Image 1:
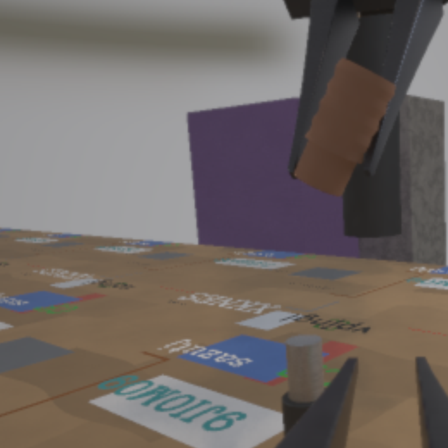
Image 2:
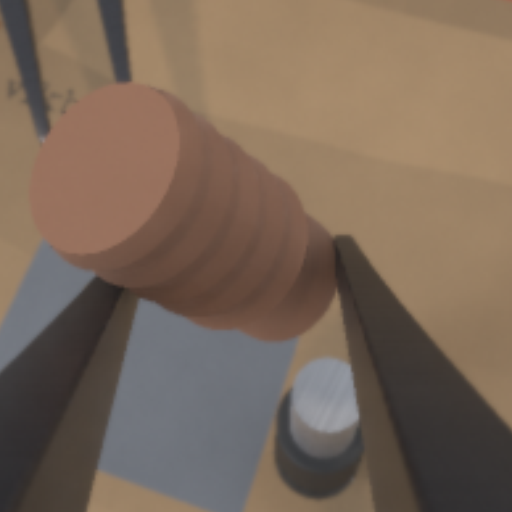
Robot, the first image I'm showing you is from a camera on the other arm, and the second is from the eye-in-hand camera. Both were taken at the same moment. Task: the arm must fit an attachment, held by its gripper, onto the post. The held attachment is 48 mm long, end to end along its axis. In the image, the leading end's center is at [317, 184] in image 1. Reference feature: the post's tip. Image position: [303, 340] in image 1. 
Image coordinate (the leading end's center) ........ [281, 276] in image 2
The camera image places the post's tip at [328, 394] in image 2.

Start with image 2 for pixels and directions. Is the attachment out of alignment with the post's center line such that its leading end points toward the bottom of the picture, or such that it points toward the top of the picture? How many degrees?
up, 2°
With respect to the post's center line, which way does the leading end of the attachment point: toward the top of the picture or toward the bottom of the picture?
up
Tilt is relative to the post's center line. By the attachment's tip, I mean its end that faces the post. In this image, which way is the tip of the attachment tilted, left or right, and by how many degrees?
Right, 28 degrees
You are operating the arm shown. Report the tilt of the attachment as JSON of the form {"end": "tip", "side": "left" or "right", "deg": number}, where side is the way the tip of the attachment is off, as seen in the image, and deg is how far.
{"end": "tip", "side": "right", "deg": 28}
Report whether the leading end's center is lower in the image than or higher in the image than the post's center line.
higher
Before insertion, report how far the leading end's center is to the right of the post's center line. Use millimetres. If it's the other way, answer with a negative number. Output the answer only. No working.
-11
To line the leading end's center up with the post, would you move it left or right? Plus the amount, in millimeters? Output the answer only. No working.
right, 11 mm
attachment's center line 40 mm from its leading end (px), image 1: [359, 92]
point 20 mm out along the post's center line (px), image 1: [300, 295]
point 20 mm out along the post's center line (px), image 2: [333, 367]
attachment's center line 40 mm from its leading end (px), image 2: [140, 188]
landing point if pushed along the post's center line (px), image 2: [277, 389]
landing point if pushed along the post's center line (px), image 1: [326, 342]
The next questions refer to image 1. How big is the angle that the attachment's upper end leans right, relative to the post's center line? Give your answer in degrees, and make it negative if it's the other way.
+27
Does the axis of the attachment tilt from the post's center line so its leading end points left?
yes
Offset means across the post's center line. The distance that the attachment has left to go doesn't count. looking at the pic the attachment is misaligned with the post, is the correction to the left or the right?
to the left
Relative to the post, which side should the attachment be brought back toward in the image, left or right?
Left
